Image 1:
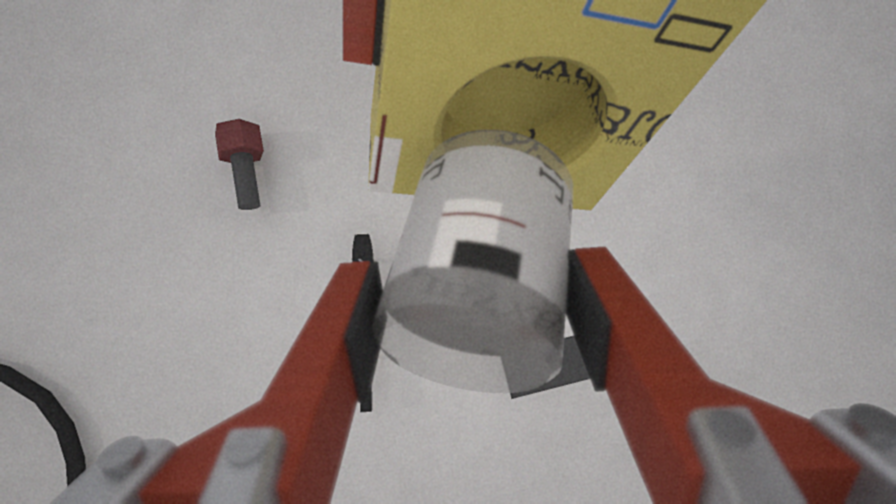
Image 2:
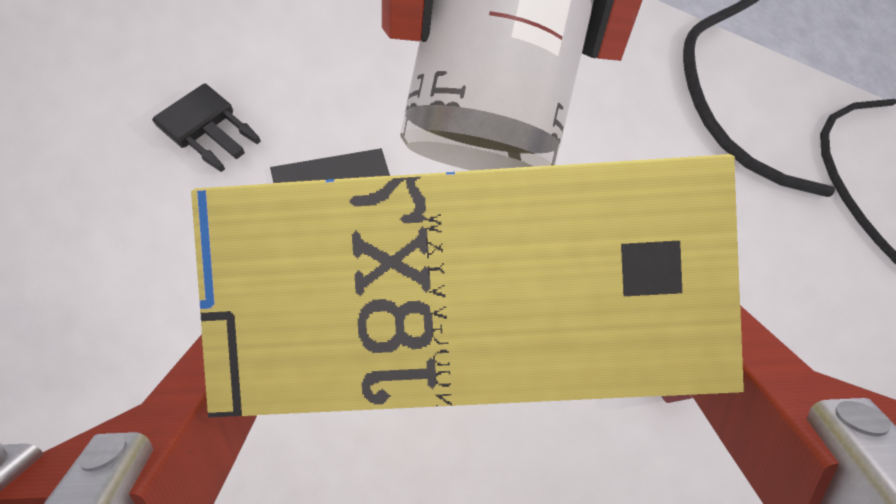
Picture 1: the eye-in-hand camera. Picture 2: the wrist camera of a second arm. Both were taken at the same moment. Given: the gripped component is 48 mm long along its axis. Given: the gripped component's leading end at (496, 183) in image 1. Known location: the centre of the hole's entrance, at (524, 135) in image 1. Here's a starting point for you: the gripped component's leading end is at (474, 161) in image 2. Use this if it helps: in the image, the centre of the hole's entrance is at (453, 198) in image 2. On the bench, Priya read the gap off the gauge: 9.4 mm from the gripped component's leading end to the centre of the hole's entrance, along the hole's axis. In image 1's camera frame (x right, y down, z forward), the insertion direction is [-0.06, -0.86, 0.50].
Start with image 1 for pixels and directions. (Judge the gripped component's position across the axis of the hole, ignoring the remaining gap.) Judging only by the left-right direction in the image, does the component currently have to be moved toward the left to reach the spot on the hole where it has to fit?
No
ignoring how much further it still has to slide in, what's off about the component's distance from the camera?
it's too far
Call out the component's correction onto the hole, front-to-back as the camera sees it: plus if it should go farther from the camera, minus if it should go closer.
-5.1 mm
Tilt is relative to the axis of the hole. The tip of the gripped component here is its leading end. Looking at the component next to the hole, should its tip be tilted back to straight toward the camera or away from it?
Its tip should be tilted back toward the camera.
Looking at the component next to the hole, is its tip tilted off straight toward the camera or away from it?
Its tip is tilted off away from the camera.
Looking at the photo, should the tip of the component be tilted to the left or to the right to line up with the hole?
To the left.
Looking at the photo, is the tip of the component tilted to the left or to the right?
To the right.
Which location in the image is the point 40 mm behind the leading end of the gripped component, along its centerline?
(469, 323)
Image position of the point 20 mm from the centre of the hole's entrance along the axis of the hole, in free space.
(537, 199)
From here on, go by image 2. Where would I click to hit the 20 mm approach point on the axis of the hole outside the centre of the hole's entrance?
(448, 109)
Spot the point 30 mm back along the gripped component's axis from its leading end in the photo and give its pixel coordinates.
(502, 38)
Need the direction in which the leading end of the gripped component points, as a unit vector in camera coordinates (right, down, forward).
[-0.21, 0.98, 0.05]
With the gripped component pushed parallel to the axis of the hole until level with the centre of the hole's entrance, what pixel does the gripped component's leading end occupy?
(477, 200)
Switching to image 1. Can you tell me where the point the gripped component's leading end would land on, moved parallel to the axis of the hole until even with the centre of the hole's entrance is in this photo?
(492, 156)
